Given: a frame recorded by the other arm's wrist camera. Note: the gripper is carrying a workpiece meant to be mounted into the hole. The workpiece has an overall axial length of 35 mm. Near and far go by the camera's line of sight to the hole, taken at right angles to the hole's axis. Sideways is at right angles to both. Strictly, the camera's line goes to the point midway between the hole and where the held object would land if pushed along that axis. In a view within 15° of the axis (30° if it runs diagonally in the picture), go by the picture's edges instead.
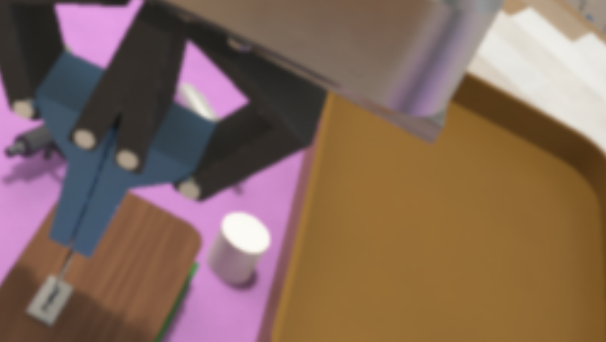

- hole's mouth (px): (50, 298)
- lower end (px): (58, 283)
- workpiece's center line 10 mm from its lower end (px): (68, 259)
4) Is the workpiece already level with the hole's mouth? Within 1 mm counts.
no
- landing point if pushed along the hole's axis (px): (55, 289)
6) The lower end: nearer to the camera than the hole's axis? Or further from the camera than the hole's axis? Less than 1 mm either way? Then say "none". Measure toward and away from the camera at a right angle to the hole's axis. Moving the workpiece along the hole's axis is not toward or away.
further
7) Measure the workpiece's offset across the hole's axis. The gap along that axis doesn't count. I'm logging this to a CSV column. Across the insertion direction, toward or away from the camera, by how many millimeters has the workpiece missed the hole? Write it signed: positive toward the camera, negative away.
-3.5
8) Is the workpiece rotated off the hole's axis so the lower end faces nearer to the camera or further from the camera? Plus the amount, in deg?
0 degrees
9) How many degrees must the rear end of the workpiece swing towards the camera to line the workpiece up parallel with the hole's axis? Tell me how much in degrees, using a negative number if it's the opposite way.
0
